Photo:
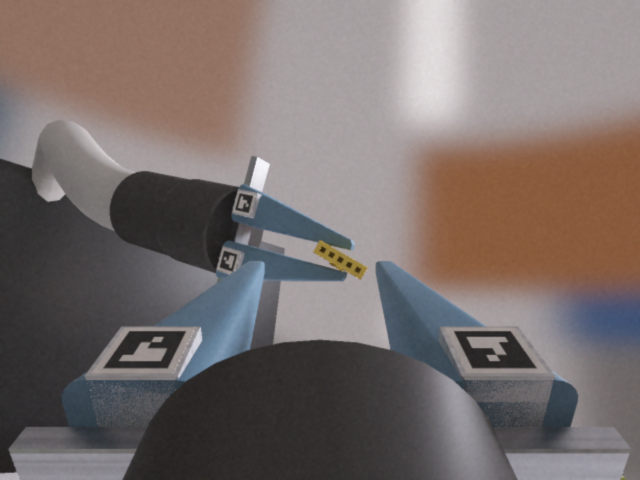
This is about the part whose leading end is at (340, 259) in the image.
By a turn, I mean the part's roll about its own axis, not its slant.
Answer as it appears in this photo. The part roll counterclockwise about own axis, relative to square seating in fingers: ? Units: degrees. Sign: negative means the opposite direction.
-15
